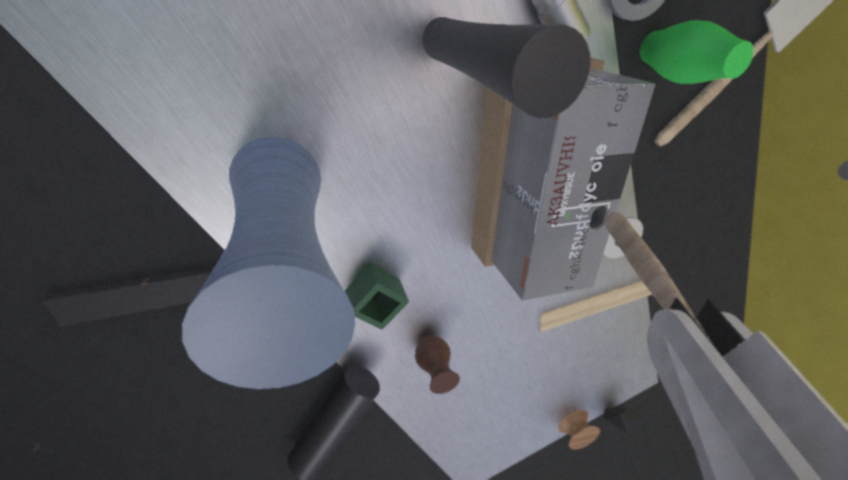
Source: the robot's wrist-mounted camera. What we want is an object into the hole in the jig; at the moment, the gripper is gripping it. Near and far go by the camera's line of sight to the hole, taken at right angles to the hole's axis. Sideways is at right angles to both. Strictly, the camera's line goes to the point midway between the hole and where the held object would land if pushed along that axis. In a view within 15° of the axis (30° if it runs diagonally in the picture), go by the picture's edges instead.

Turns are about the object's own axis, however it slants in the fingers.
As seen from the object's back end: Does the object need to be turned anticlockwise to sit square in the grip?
Yes
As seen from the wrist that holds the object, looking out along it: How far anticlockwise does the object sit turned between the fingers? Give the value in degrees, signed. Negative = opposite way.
-23
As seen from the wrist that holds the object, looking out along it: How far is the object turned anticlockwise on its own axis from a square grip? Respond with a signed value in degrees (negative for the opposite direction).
-23
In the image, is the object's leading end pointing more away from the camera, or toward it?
Away
